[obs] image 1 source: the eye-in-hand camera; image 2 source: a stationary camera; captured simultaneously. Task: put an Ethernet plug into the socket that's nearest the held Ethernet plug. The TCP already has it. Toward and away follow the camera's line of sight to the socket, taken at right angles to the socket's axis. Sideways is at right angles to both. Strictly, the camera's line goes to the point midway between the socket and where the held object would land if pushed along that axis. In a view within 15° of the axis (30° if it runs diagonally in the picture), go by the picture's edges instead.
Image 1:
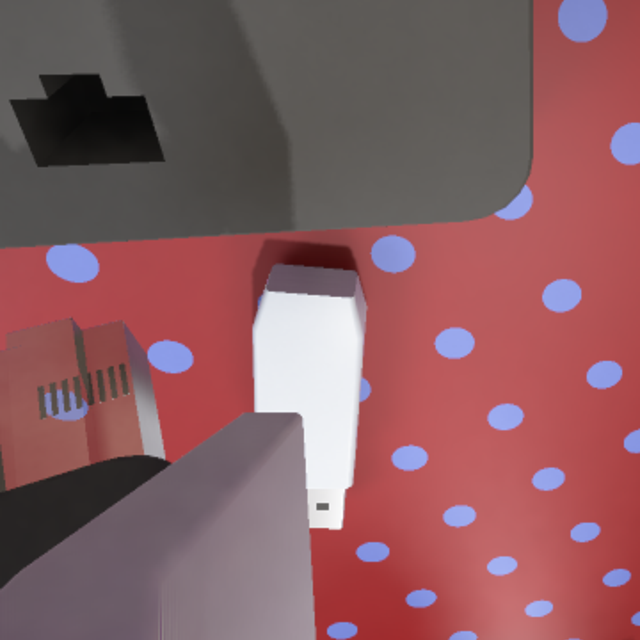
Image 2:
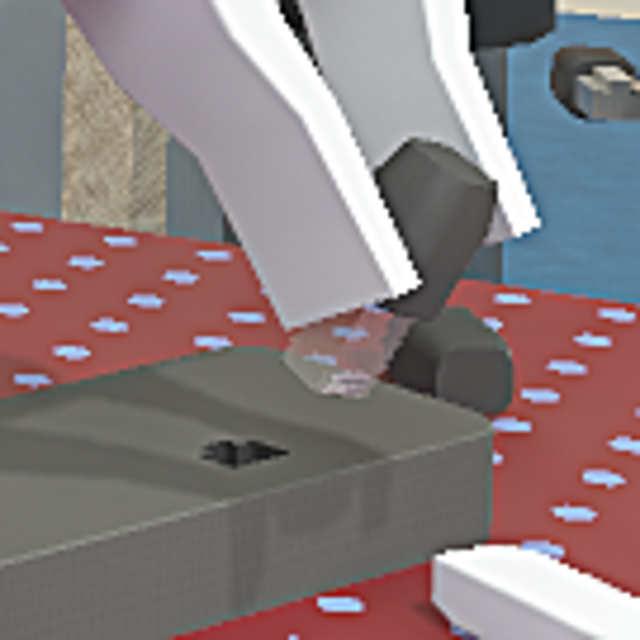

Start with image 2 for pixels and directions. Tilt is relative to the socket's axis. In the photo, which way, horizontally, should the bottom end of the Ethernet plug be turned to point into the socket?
Right

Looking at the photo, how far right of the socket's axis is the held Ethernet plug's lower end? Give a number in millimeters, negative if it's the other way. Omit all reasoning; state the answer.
10.3

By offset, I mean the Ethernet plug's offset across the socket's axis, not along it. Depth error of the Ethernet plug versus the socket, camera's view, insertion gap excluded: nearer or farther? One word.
nearer

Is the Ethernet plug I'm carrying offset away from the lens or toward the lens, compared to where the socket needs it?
It's offset toward the lens.

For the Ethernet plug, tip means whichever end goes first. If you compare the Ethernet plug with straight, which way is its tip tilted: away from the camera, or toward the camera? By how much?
Away from the camera, 3 degrees

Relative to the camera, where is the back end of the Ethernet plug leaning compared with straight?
Toward the camera
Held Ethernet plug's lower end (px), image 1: (66, 354)
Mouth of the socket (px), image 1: (90, 131)
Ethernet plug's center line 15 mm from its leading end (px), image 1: (83, 502)
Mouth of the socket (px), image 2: (243, 454)
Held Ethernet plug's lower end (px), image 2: (322, 381)
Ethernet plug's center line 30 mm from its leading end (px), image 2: (435, 196)
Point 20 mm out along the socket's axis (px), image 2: (246, 312)
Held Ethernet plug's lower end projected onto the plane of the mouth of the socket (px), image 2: (319, 488)
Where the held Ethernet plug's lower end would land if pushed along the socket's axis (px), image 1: (118, 269)

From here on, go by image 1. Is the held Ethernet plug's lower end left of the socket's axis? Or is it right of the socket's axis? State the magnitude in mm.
Right, 9.3 mm

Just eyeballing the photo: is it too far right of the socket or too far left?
It's too far right.
